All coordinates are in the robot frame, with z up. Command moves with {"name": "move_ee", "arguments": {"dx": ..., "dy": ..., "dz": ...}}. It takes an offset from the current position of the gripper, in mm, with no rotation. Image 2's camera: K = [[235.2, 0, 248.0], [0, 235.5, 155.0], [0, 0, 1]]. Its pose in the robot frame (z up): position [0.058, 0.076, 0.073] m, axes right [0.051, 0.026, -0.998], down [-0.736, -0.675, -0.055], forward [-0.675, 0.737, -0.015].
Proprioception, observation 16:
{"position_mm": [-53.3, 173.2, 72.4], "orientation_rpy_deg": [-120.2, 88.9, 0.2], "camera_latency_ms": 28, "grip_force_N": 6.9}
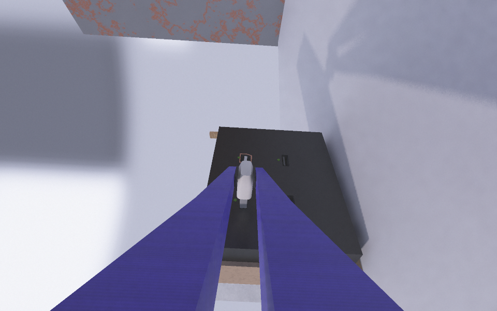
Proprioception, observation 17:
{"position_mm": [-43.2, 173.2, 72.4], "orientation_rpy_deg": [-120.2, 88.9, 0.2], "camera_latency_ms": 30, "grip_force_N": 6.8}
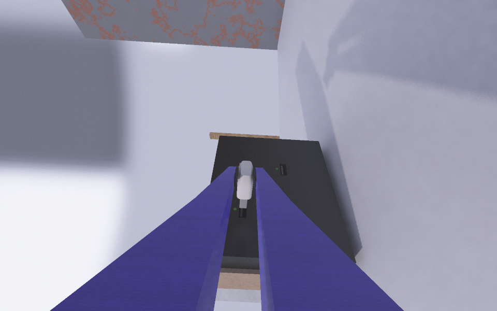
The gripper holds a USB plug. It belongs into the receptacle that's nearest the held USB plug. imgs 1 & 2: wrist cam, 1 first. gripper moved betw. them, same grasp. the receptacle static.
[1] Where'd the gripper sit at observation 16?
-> [-53.3, 173.2, 72.4]
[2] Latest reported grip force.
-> 6.8 N
